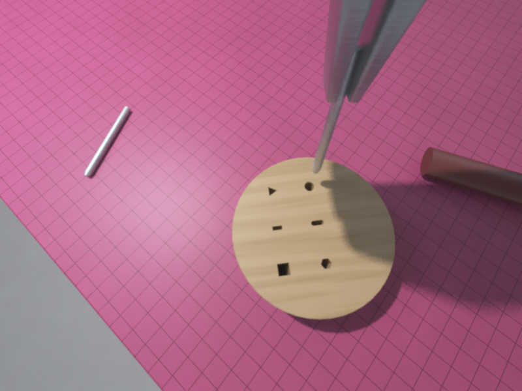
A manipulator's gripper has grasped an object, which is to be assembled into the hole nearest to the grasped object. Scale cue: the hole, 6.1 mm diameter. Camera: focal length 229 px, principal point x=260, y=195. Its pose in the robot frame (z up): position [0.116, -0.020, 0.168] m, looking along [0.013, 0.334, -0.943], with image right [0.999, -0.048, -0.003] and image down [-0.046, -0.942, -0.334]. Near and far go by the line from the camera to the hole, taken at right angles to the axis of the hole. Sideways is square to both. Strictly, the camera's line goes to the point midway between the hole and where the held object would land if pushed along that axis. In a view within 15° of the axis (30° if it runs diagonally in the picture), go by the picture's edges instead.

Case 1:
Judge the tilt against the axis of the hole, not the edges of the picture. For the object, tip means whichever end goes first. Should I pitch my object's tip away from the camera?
Yes.
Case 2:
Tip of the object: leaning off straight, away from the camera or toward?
Toward
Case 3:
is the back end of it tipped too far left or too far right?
left
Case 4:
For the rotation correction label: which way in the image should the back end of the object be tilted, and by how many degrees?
Right, 7°
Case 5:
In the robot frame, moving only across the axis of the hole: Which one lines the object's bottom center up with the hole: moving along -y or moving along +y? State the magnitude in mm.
-y, 4.9 mm
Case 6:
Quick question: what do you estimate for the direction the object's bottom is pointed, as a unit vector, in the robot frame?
[-0.02, -0.26, -0.96]
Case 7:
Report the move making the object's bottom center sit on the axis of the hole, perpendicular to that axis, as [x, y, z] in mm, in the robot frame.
[-1.8, -4.9, 0.0]
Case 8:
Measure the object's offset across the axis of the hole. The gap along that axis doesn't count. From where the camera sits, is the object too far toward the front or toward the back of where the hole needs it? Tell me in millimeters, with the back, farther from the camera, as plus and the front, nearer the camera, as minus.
+5.1 mm
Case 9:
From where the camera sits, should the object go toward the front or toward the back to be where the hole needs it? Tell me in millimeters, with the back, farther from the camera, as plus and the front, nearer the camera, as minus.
-5.1 mm
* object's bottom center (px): x=315, y=171
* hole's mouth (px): x=309, y=186
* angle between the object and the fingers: 7°
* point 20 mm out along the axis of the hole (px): x=316, y=173
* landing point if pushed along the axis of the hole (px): x=311, y=179
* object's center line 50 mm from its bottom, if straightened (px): x=342, y=117
